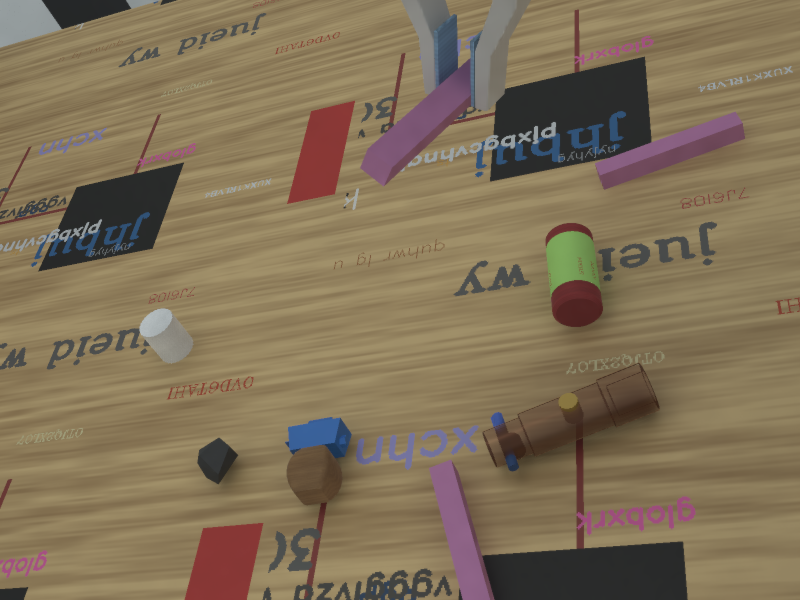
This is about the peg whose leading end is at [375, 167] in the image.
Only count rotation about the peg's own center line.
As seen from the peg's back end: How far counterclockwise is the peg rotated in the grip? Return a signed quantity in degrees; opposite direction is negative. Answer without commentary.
24.1

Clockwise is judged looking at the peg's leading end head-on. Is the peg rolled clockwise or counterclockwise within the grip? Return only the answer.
Clockwise

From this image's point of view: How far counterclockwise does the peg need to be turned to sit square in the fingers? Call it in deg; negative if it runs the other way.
24.1

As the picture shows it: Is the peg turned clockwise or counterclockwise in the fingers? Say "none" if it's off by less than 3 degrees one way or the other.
Clockwise
